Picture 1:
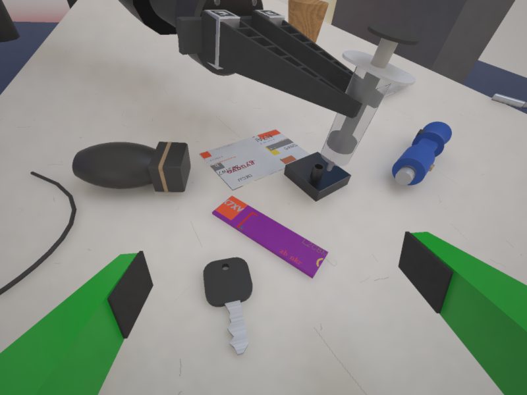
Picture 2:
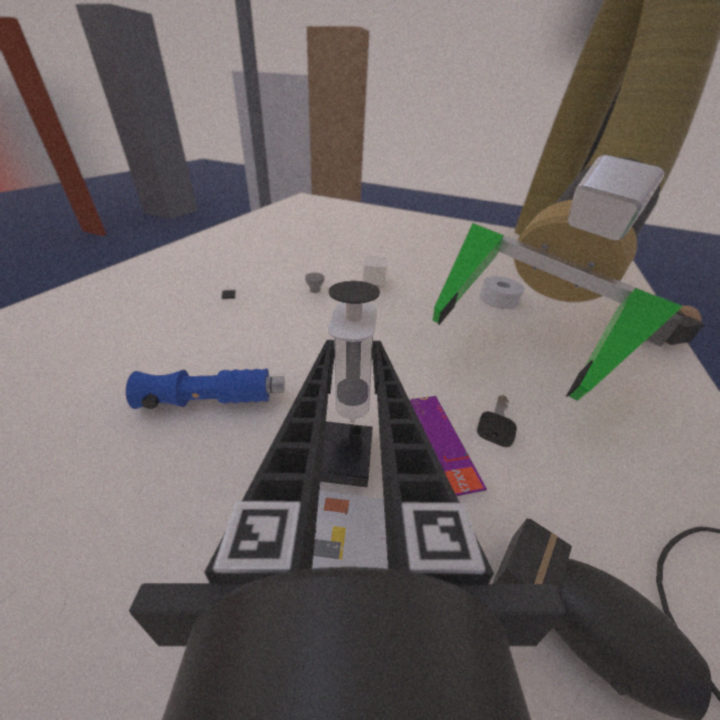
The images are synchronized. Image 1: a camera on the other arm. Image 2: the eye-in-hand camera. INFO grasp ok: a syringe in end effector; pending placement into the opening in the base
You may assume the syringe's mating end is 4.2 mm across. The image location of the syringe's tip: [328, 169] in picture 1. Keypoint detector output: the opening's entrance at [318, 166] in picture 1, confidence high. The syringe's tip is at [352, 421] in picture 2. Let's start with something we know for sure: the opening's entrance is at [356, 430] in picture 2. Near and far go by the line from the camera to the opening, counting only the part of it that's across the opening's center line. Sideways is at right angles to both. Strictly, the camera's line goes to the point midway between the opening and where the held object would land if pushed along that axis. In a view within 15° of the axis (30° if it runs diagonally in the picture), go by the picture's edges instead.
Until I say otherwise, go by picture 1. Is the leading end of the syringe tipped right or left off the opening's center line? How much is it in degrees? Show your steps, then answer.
Leading end at [328, 169]
50 mm back along its center line: [359, 105]
If it were straight, that would be at [351, 103]
The difference has a component of 8.0 px right
At about 1.75 px/mm, that's 8.0 / 1.75 = 4.6 mm
Its top leans asin(4.6 / 50) = 5° that way, so its leading end points left
Answer: left, 5°

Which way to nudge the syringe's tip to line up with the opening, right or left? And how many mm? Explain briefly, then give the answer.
Leading end at [328, 169], opening at [318, 166]
Gap along the axis ≈ 0.3 mm
Pushed straight in, it lands at [328, 170]
Its miss has a component of 10.2 px right
Scale that way ≈ 1.39 px/mm
Offset = 10.2 / 1.39 = 7.3 mm
Answer: left, 7.3 mm

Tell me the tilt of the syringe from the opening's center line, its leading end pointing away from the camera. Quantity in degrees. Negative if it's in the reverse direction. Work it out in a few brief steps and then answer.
If it were straight, the syringe would be seen about 55° from end-on
It's seen about 54° from end-on
Its top leans 55 - 54 = 1° toward the camera, so its leading end points away from the camera
Answer: +1

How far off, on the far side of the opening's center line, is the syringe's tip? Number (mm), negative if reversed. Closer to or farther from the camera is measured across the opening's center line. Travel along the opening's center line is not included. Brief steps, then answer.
Picture 1: leading end at [328, 169], opening at [318, 166]
Picture 2: leading end at [352, 421], opening at [356, 430]
Let g be the gap along the axis, d the offset away from picture 1's camera, and s the offset to the right in picture 1
s ≈ 7.4 mm
In picture 1 it looks -0.3 mm out along the axis: 0.82 g + 0.58 d - 0.01 s = -0.3
In picture 2 it looks -3.1 mm across the axis (right is positive): -0.86 d - 0.51 s = -3.1
Solving: g = 0.3 mm, d = -0.8 mm
Answer: -0.8

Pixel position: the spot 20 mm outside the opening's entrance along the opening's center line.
[325, 143]

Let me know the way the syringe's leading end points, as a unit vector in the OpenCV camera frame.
[-0.17, 0.67, 0.72]

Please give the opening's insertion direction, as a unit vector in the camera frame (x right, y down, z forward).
[-0.09, 0.71, 0.70]

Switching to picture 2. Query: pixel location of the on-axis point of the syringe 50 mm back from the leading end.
[353, 354]

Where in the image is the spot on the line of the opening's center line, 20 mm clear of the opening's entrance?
[358, 408]

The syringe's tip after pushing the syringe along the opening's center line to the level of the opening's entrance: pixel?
[352, 421]
